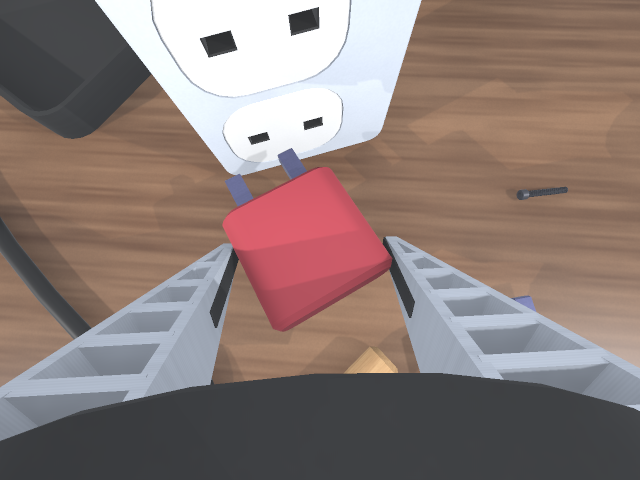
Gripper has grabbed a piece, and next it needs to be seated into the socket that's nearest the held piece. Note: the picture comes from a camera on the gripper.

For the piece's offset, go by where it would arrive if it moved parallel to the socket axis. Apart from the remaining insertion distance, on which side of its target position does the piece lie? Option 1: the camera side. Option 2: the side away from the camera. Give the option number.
2
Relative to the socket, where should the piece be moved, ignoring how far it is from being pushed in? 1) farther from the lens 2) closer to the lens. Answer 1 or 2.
2
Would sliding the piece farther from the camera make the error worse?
Yes
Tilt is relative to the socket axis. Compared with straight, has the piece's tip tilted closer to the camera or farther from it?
Farther from the camera.
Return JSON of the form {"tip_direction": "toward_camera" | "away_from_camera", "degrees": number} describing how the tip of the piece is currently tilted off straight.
{"tip_direction": "away_from_camera", "degrees": 6}
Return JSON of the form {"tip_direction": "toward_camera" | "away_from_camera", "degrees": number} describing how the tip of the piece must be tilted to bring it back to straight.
{"tip_direction": "toward_camera", "degrees": 6}
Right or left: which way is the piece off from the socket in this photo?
It's off to the left.
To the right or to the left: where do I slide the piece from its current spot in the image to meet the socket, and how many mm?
To the right, 14 mm
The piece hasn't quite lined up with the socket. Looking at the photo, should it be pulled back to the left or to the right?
It should be pulled back to the right.
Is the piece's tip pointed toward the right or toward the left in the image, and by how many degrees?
Toward the left, 14°
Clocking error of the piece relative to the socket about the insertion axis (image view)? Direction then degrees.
CW 2 deg
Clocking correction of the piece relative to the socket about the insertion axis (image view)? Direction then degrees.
CCW 2 deg
